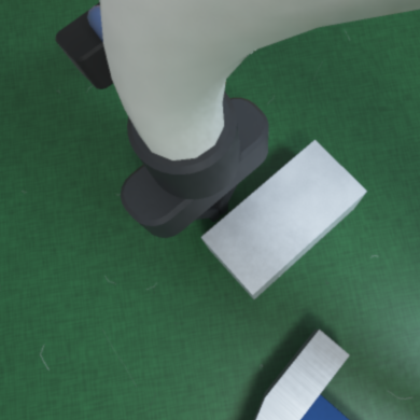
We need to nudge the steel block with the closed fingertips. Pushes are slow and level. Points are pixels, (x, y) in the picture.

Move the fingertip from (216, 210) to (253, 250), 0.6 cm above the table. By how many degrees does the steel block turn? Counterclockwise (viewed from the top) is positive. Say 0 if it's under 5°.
24
